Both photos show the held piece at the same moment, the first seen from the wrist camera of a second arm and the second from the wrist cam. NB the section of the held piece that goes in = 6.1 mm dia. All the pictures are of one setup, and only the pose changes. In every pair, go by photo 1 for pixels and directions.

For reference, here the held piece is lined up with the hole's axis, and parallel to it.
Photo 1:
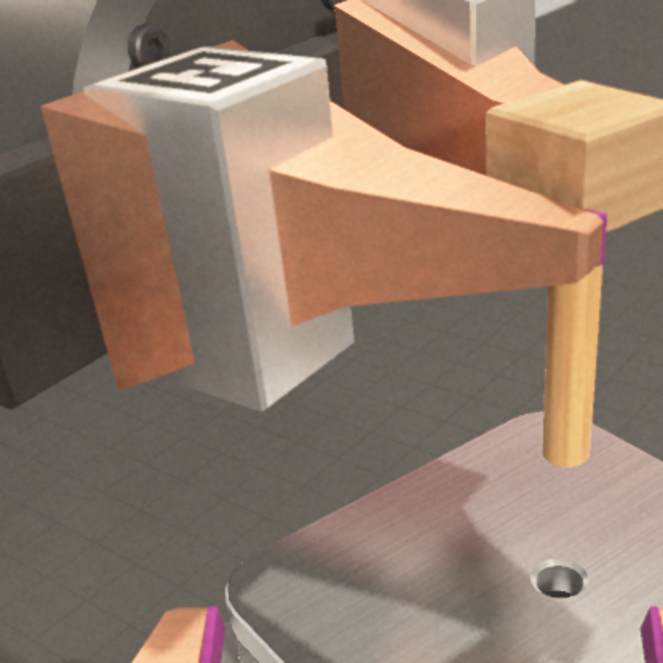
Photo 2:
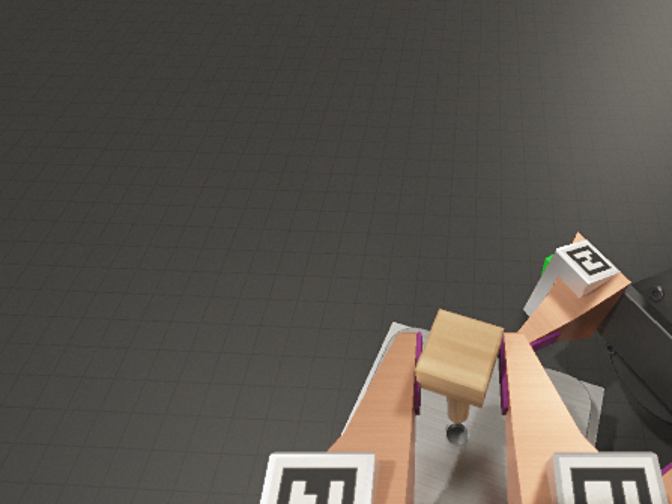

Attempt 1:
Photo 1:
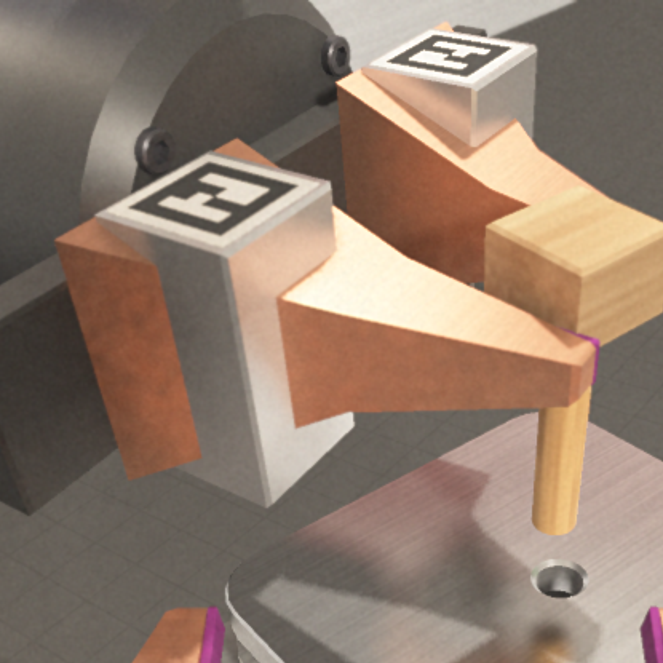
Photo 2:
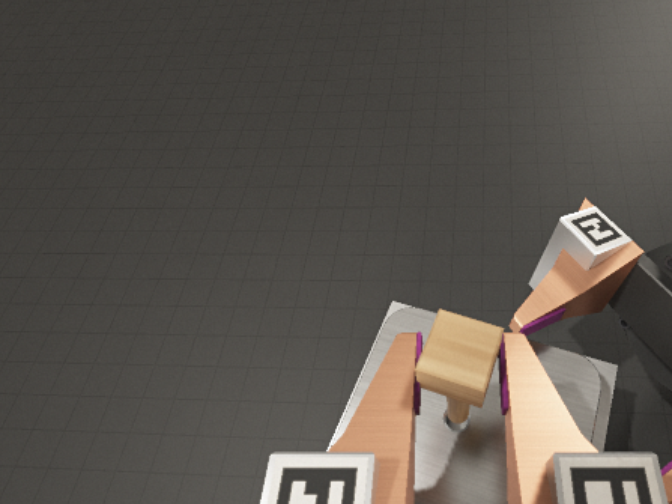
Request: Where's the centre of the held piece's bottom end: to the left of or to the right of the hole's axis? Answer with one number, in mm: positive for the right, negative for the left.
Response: -1
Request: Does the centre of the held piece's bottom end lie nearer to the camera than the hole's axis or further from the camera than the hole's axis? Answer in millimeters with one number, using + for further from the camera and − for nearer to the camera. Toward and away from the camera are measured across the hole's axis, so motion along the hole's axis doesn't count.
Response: -1
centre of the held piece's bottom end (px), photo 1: (553, 521)
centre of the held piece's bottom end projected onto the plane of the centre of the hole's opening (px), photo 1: (551, 580)
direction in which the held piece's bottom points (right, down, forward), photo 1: [0.03, 0.75, 0.66]
